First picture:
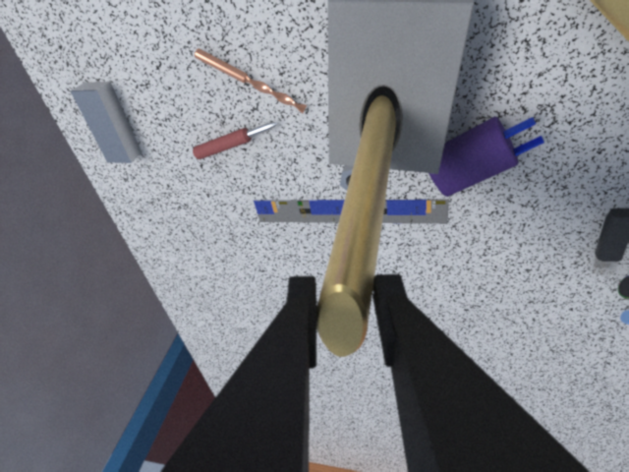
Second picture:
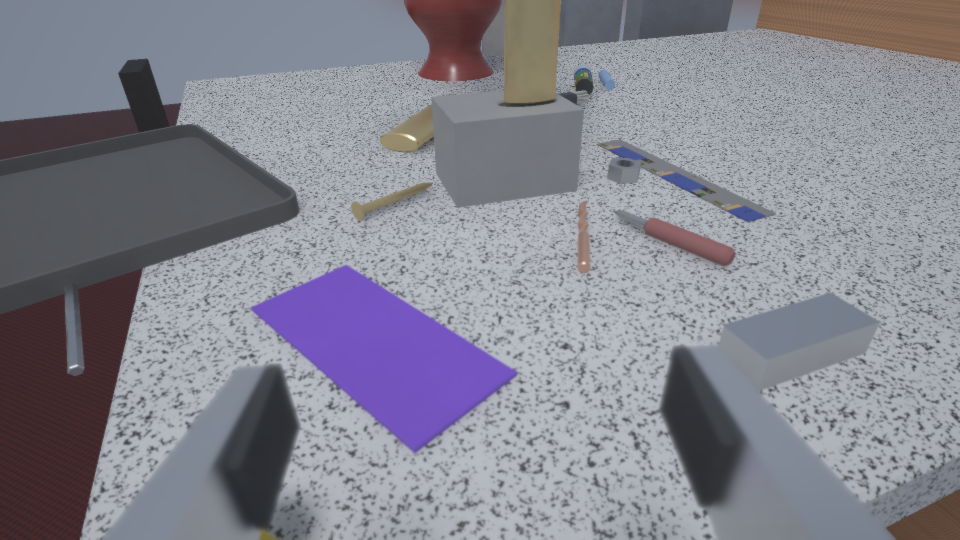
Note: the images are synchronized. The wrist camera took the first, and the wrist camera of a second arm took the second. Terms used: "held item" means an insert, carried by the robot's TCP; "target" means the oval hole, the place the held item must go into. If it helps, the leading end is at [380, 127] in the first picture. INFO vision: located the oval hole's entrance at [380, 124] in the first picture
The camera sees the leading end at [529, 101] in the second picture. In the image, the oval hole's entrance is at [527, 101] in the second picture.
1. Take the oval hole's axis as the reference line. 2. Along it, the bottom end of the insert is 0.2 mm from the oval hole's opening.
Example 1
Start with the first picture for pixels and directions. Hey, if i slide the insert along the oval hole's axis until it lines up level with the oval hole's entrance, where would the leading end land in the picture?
[380, 127]
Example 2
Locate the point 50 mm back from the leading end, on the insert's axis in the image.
[368, 185]
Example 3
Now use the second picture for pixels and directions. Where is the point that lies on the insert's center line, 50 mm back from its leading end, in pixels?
[532, 10]
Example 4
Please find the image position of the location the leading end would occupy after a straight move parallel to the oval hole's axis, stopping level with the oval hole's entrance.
[529, 101]
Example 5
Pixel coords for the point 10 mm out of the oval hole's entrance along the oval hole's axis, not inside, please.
[527, 84]
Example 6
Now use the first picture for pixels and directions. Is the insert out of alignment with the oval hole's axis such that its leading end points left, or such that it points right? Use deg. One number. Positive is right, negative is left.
0
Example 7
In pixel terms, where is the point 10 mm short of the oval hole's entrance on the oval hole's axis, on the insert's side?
[378, 134]
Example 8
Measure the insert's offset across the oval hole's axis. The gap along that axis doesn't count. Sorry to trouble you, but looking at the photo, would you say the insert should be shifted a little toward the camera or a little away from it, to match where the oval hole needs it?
toward
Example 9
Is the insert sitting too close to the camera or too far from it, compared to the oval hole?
Too far
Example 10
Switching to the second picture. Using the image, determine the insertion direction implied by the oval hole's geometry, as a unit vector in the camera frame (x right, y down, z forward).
[0.01, 0.85, 0.53]
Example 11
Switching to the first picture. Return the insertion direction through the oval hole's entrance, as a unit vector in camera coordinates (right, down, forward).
[0.21, -0.66, 0.72]
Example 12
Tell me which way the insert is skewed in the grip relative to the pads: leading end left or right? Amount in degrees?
Right, 12°
